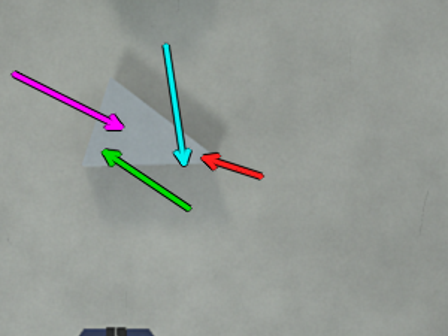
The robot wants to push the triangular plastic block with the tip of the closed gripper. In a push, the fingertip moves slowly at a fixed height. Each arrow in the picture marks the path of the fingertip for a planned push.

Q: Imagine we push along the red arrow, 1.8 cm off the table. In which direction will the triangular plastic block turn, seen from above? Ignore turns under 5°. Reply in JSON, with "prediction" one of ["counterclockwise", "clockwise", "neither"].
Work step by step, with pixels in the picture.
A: The push goes from [260, 176] to [204, 158].
In the picture, it goes mostly left.
The center of mass is at [136, 136].
The push's line passes through the center of mass.
Pushing left, through the center of mass, slides it with almost no turn.
Answer: {"prediction": "neither"}
